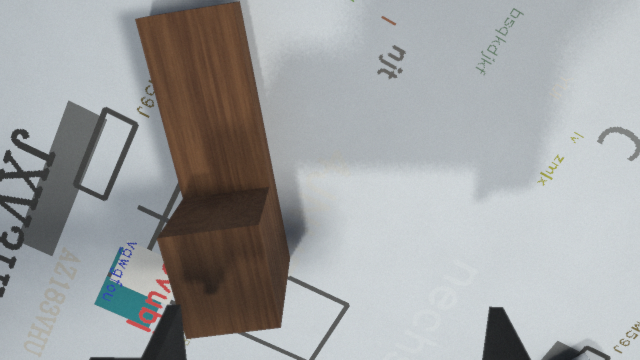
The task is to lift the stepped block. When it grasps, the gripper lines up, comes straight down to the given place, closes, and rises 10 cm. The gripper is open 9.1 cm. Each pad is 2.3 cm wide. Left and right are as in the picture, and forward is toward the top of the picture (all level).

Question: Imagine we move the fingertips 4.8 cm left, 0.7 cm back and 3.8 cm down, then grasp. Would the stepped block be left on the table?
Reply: No.

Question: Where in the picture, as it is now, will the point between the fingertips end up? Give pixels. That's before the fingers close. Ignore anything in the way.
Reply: [205, 286]

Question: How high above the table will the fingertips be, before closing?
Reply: 4.1 cm
